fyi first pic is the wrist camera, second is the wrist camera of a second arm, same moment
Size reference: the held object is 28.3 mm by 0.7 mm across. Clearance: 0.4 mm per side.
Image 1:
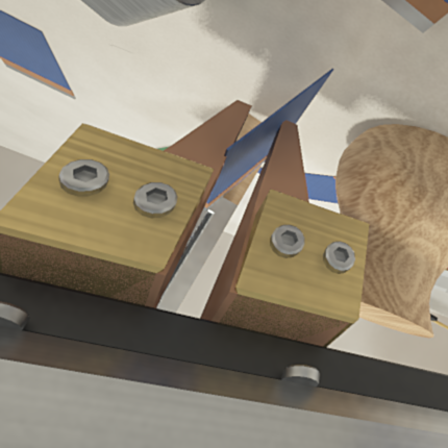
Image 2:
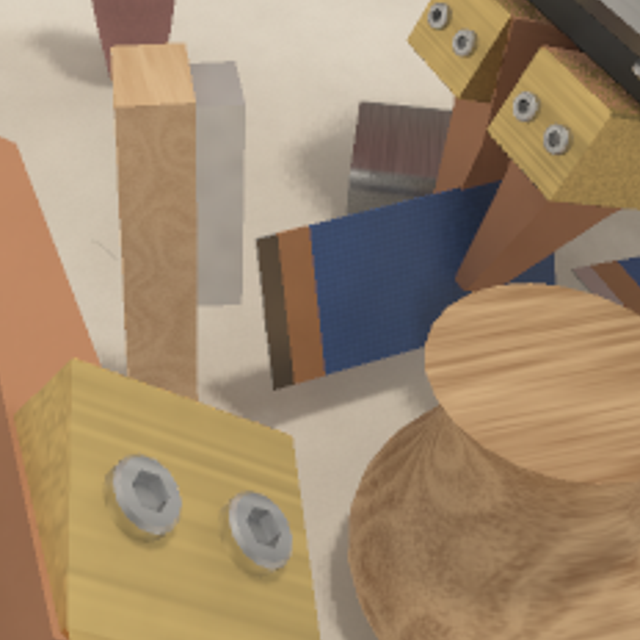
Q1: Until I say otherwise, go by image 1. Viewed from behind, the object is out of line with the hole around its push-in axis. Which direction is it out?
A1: Clockwise
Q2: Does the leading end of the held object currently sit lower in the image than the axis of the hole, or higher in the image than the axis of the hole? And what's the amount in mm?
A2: 21.7 mm higher
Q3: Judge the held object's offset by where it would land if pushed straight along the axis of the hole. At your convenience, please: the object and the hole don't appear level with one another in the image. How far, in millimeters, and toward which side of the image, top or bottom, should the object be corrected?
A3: Toward the bottom, 21.7 mm
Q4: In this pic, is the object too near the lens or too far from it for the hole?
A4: Too far
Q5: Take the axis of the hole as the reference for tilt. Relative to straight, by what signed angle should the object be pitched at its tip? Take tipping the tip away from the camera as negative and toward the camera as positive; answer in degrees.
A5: +14°
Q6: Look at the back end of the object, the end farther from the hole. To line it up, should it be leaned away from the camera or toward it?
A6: Away
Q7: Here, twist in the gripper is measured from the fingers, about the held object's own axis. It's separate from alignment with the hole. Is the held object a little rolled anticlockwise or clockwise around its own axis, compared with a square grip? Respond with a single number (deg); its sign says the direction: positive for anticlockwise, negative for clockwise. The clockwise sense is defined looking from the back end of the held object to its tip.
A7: -26
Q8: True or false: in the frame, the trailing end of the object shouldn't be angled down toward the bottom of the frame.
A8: False
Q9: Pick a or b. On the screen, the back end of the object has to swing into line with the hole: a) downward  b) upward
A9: a
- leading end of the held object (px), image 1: (243,178)
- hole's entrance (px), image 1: (182,258)
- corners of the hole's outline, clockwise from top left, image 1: (208,211), (212,213), (153,311), (147,309)
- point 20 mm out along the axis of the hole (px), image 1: (206,261)
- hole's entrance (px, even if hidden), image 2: (238,185)
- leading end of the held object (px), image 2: (264,315)
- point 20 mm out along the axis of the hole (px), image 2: (361,179)
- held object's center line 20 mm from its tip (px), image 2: (367,287)
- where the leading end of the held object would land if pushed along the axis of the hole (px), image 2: (238,316)
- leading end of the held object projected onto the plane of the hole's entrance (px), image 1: (237,179)
